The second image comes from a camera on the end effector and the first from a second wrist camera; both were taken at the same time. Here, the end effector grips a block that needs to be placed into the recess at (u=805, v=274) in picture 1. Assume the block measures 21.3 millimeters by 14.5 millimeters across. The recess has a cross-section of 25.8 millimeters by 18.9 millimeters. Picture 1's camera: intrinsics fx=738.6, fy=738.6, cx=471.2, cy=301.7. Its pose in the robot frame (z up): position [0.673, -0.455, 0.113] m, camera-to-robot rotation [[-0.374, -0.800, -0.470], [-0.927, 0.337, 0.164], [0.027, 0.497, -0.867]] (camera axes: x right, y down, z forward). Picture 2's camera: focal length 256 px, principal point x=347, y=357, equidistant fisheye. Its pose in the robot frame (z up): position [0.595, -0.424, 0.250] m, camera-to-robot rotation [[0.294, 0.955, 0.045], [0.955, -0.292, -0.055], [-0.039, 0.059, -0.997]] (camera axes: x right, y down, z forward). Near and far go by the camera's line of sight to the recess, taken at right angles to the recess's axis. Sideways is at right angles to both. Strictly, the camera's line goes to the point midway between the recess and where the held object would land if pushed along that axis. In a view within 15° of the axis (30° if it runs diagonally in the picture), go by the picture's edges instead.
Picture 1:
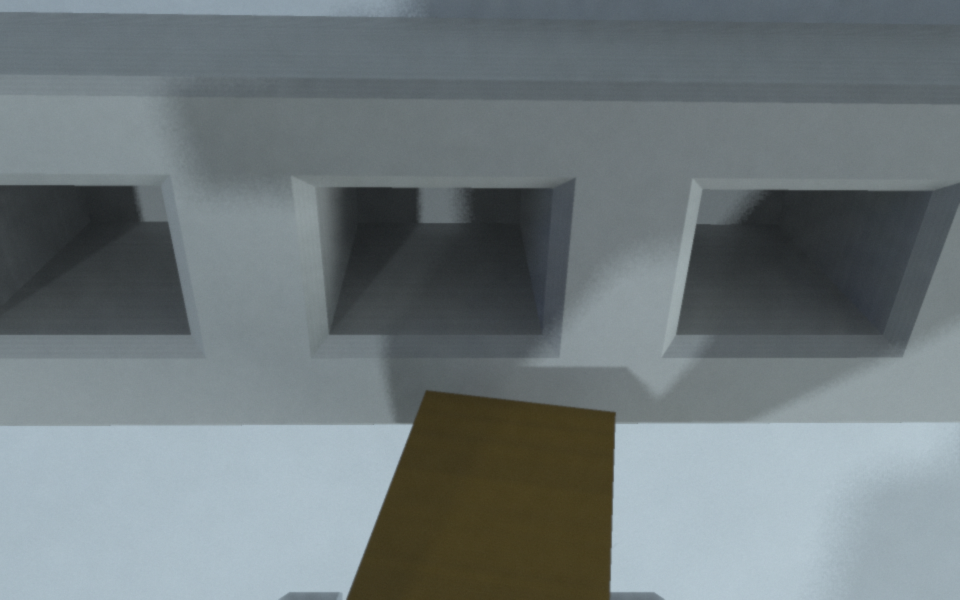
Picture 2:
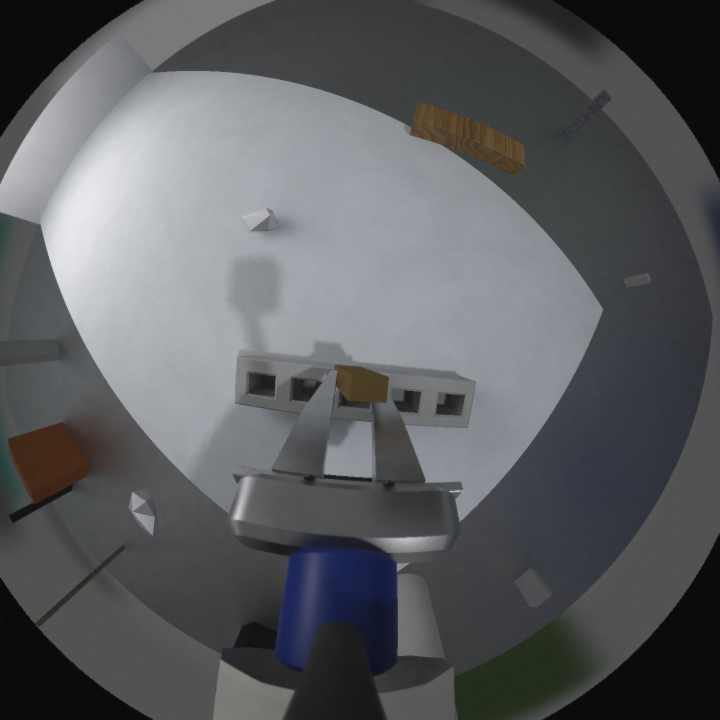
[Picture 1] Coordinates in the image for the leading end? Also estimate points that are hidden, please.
x=517, y=446
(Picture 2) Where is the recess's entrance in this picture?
x=307, y=391
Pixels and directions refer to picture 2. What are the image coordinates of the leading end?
x=347, y=374
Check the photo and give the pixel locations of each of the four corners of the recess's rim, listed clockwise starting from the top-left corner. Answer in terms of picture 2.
x=293, y=378, x=322, y=382, x=321, y=404, x=291, y=400
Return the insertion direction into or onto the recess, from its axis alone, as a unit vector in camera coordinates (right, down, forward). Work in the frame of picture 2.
[0.04, -0.06, 1.00]
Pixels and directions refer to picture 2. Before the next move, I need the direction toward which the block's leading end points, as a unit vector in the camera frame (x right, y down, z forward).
[-0.17, -0.05, 0.98]
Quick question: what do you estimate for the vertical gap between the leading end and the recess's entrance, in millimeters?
7 mm
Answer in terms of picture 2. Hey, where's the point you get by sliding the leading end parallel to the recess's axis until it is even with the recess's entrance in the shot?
x=347, y=373
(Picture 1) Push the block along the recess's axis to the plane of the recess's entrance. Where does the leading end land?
x=513, y=409
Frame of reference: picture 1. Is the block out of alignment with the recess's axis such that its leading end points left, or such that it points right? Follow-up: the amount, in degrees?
Right, 12 degrees
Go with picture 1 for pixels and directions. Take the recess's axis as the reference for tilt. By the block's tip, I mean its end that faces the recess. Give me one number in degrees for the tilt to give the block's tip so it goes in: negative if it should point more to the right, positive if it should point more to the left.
+12°
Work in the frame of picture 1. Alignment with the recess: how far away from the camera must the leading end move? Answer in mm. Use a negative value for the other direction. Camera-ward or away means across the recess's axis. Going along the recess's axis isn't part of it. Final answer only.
-2
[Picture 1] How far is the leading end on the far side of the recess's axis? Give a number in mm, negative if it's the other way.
2
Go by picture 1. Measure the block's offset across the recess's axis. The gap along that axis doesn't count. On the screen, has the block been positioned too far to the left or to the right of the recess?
It has been positioned too far to the left.
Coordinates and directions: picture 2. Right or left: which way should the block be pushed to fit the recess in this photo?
It should be pushed to the left.
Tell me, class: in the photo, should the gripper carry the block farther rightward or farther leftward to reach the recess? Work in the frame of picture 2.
It should carry it farther leftward.
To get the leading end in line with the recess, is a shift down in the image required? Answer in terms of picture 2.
Yes
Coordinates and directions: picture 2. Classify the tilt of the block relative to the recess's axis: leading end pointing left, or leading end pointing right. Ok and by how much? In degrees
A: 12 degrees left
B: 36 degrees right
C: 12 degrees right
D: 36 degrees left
A
